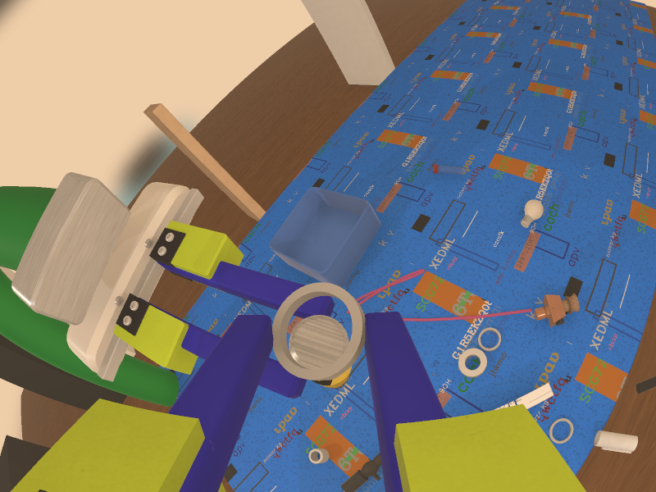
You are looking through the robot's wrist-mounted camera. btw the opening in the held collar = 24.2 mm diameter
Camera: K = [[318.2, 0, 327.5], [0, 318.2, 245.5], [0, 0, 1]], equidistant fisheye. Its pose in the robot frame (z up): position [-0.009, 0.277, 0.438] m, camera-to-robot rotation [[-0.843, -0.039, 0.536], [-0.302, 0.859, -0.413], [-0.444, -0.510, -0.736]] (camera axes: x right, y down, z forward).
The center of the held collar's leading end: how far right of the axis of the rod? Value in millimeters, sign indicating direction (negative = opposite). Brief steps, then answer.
Leading end at [320, 332], rod at [318, 342]
Gap along the axis ≈ 8.0 mm
Pushed straight on, it lands at [321, 337]
Its miss has a component of 3.6 px right
Scale that way ≈ 2.99 px/mm
Offset = 3.6 / 2.99 = 1.2 mm
=> 1.2
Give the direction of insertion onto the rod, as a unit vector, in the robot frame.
[0.42, 0.00, -0.91]
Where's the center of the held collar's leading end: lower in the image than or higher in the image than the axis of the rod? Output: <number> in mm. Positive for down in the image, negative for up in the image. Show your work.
Leading end at [320, 332], rod at [318, 342]
Gap along the axis ≈ 8.0 mm
Pushed straight on, it lands at [321, 337]
Its miss has a component of 5.9 px up in the image
Scale that way ≈ 2.91 px/mm
Offset = 5.9 / 2.91 = 2.0 mm
=> -2.0
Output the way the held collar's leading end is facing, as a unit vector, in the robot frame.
[0.08, -0.08, -0.99]
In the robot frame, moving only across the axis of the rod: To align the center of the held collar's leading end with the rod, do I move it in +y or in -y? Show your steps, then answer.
Move right ≈ -1.2 mm, along [-0.86, -0.30, -0.40]
Move down in the image ≈ 2.0 mm, along [-0.27, 0.95, -0.13]
y: -1.2 × -0.3 + 2.0 × 0.95 = 2.3 mm
=> +y
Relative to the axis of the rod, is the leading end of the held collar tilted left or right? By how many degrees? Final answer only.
21° right
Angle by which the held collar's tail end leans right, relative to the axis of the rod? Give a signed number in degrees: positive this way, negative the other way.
-21
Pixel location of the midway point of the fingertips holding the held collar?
[318, 328]
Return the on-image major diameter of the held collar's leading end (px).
96
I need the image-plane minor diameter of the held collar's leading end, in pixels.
85
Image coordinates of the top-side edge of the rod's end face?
[318, 319]
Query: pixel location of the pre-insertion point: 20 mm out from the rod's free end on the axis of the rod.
[312, 331]
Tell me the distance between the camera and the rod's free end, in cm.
10.8 cm
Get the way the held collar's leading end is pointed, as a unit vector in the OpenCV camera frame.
[0.40, 0.44, 0.81]
